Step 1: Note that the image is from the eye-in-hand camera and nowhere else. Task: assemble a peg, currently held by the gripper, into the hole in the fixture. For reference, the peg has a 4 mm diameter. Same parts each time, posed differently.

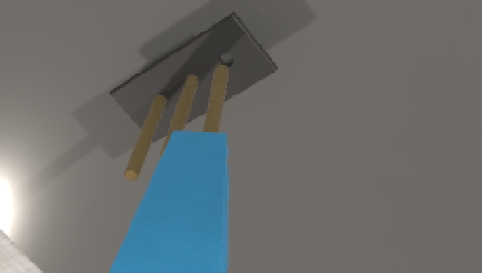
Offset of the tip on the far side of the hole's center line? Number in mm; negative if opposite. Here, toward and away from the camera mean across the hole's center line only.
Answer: -2.7
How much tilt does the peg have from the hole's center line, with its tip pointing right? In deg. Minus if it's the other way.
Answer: -2
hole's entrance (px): (226,60)
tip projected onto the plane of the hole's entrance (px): (227,52)

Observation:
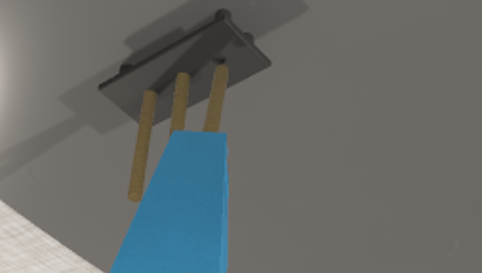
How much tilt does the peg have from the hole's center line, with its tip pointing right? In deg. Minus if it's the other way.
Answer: 3
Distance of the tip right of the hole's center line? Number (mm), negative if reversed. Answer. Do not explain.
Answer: 1.3
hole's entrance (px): (218,59)
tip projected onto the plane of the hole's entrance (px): (222,59)

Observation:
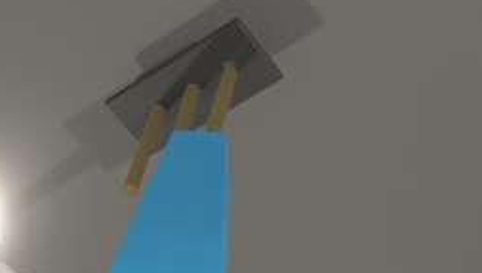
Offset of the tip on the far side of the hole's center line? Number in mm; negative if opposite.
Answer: 1.0
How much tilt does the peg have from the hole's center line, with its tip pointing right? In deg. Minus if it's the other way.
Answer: 2
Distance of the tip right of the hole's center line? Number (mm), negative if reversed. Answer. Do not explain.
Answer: 0.6
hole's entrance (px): (229,68)
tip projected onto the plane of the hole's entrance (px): (230,71)

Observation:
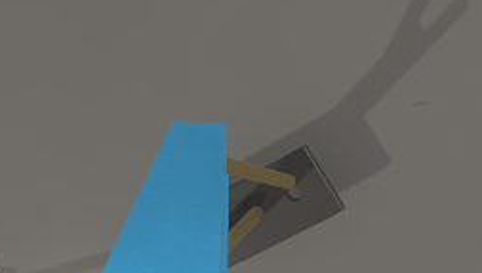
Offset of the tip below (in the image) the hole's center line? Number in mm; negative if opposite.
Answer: -5.5
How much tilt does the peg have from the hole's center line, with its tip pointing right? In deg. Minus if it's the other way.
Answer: 14
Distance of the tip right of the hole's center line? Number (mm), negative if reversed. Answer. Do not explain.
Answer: 0.6
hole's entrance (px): (293,193)
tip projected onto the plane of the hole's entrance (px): (295,176)

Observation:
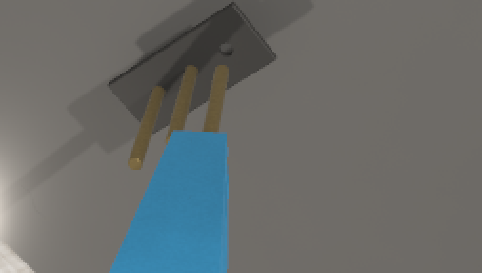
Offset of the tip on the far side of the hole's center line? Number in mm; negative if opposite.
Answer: 0.0
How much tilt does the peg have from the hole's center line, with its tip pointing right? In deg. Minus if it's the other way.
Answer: 0
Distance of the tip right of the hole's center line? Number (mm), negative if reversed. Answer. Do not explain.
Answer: 0.0
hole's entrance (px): (226,49)
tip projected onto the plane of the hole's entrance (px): (226,49)

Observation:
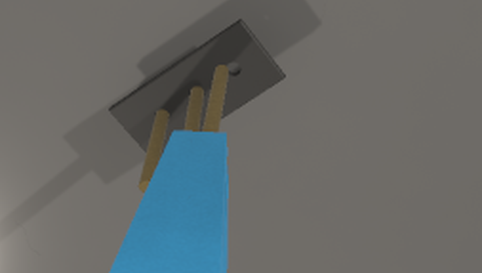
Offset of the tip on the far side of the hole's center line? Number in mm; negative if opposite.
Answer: -1.4
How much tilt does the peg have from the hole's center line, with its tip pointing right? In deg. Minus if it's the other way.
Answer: 3
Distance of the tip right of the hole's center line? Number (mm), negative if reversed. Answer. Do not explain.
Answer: -3.3
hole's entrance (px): (233,69)
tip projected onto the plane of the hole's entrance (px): (222,64)

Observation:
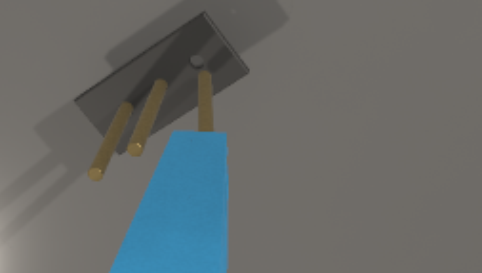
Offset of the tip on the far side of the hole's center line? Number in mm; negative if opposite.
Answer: 2.6
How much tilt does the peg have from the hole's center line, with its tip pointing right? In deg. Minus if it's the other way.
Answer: -7
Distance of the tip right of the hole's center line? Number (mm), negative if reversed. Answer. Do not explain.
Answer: 3.4
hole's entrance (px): (196,62)
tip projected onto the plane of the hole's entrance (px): (205,74)

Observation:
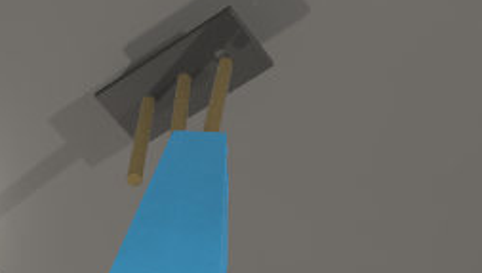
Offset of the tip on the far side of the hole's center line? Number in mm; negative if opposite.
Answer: 0.1
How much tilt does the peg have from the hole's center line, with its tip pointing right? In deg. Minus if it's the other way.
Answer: 6
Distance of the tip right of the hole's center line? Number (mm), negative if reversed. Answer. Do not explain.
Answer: 1.3
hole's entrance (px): (221,56)
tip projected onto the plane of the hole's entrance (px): (226,57)
